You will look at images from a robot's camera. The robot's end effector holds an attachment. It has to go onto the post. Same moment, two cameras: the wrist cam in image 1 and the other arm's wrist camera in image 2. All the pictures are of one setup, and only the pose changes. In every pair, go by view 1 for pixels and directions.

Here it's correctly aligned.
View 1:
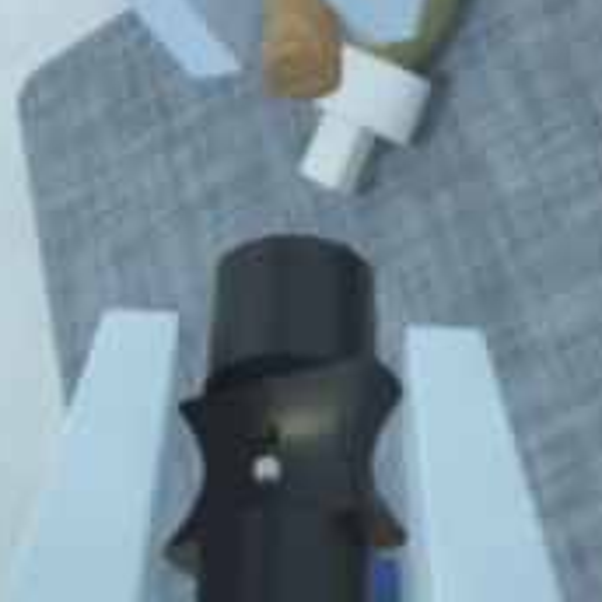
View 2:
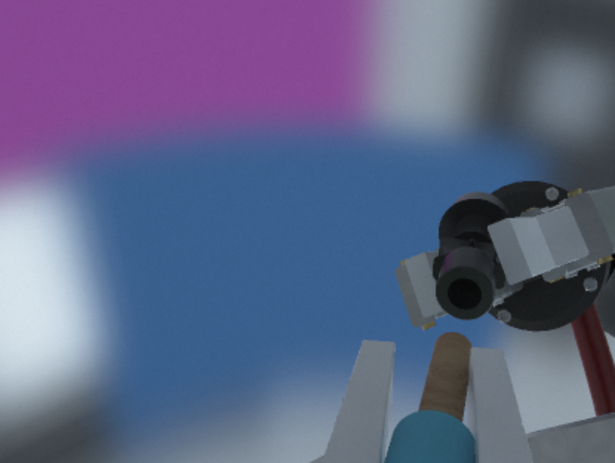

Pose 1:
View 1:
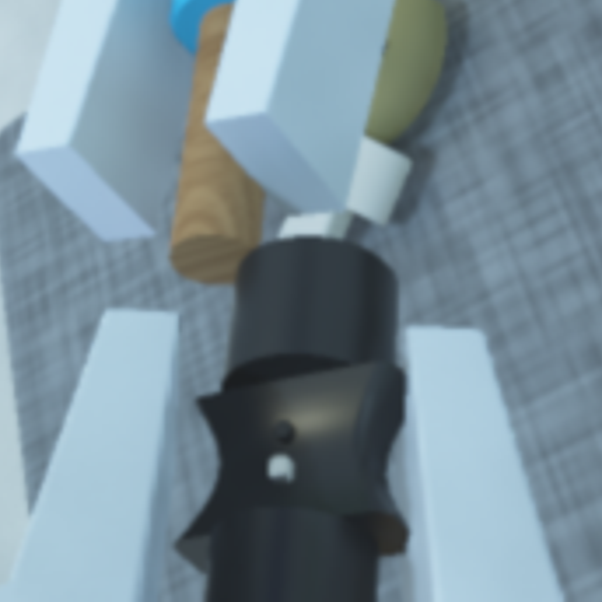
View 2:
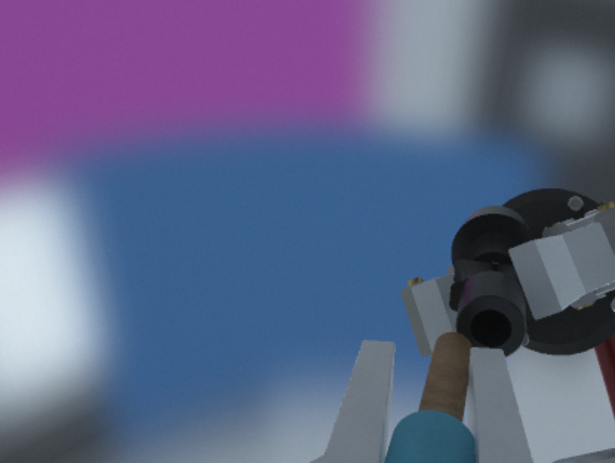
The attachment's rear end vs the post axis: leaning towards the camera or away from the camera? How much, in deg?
0°

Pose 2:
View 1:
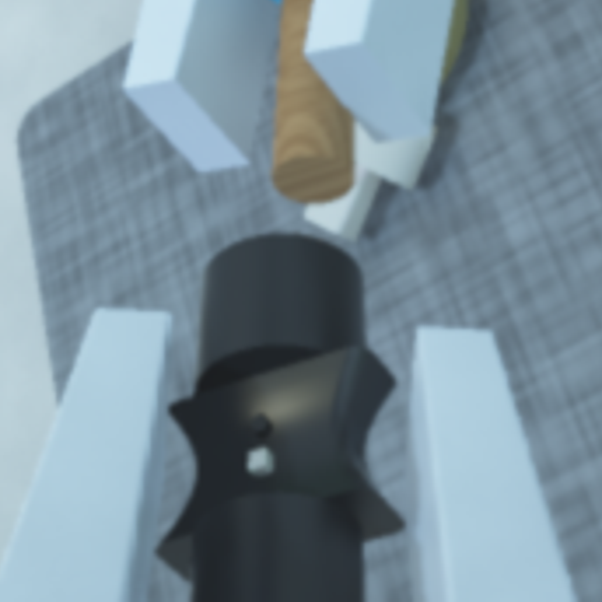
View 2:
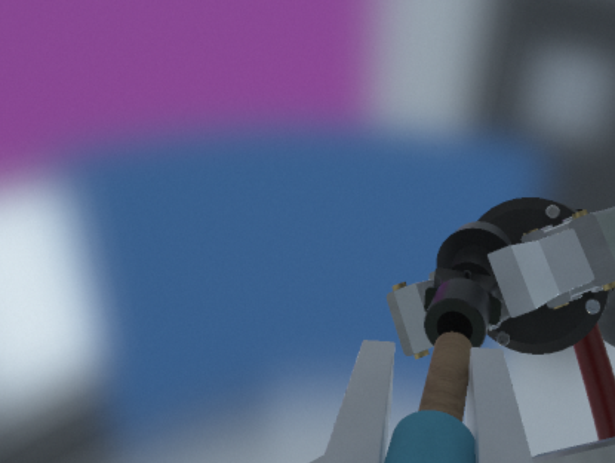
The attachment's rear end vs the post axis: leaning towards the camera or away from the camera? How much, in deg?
Towards, 4°

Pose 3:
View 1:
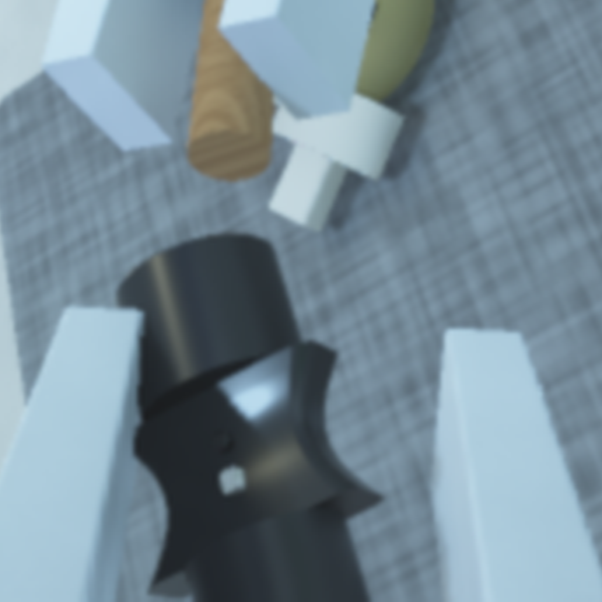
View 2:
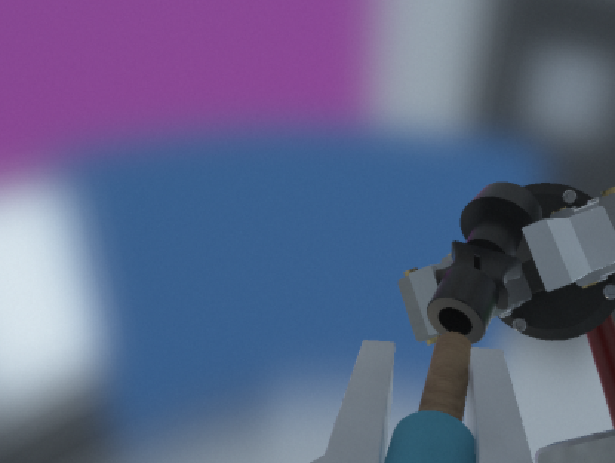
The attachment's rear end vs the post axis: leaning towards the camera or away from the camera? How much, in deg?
Away, 6°

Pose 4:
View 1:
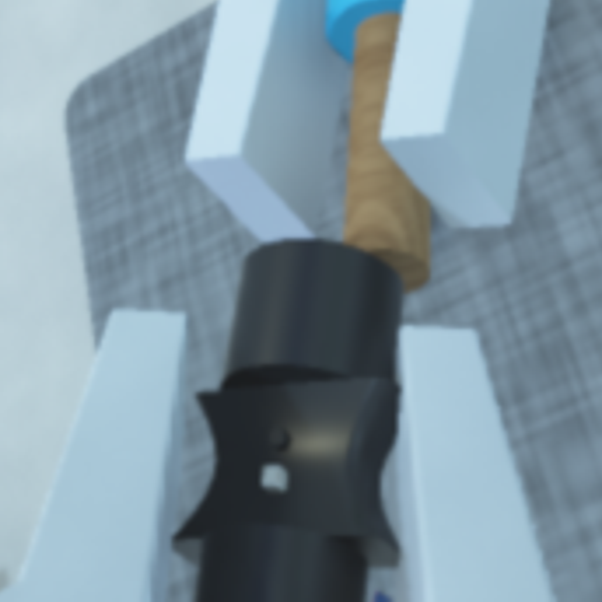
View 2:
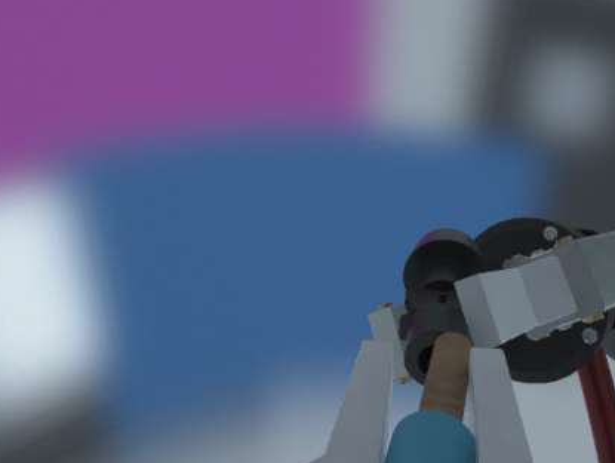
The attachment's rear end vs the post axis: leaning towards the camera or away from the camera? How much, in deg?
Away, 3°

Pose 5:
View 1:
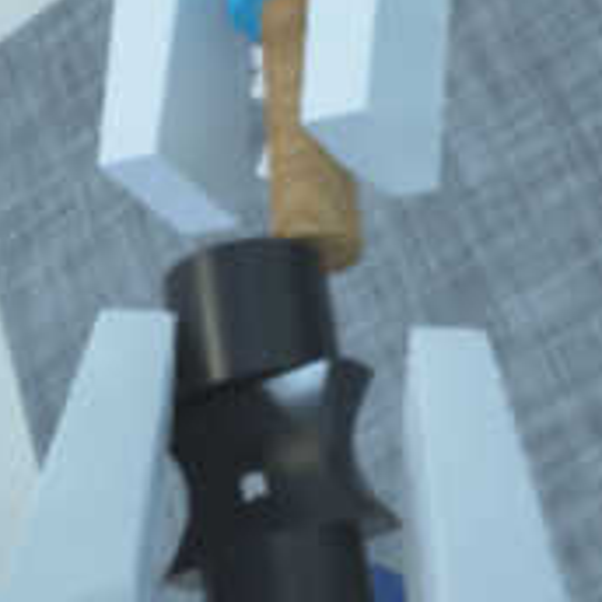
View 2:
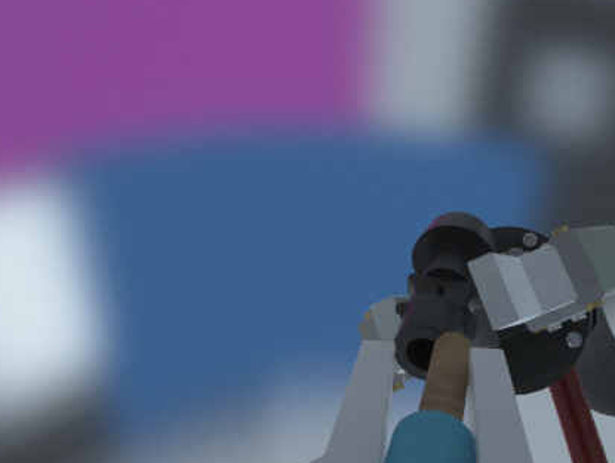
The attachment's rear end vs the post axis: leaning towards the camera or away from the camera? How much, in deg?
Away, 5°
